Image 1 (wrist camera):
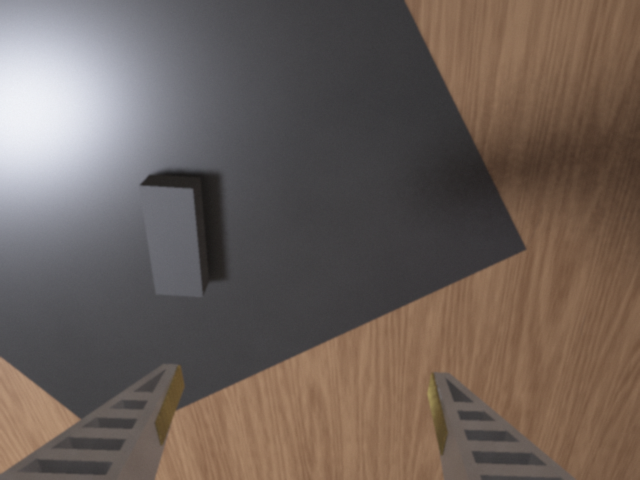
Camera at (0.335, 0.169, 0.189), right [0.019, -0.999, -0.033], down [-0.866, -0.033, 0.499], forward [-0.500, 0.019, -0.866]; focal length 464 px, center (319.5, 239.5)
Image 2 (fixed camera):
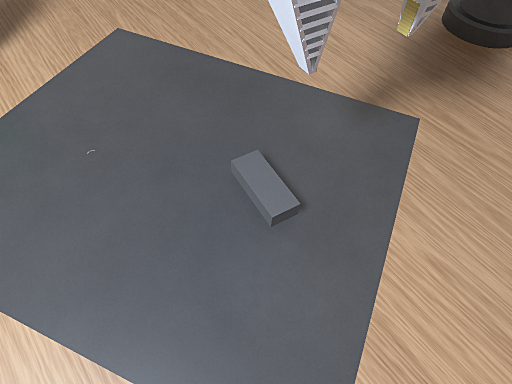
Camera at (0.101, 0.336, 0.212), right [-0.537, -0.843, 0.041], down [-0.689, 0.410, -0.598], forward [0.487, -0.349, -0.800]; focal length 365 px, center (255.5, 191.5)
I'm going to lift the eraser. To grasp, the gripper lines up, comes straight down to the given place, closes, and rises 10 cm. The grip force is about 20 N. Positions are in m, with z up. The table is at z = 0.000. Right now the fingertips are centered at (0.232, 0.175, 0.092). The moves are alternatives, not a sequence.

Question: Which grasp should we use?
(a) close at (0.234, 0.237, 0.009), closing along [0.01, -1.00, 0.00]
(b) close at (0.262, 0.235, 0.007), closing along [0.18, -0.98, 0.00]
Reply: (a)

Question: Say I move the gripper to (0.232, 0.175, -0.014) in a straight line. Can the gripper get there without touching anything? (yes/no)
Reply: no

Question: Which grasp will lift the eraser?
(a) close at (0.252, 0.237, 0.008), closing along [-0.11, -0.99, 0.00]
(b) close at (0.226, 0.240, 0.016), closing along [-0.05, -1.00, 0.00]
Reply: (a)

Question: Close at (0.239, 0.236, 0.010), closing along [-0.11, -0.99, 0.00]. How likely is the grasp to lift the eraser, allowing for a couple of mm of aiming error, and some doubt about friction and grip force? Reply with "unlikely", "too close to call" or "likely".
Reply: too close to call

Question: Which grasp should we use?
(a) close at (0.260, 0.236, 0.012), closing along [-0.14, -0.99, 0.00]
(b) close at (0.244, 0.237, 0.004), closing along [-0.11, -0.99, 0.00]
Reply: (b)

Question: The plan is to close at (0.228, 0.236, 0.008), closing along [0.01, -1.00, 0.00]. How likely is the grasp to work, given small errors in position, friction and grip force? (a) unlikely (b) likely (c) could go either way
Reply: b

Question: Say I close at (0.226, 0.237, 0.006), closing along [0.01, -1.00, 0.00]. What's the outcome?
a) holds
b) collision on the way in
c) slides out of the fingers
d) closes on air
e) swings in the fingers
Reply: a

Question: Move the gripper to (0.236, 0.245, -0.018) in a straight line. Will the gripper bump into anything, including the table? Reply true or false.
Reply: true

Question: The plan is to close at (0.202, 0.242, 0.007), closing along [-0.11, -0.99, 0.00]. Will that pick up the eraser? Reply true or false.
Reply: true
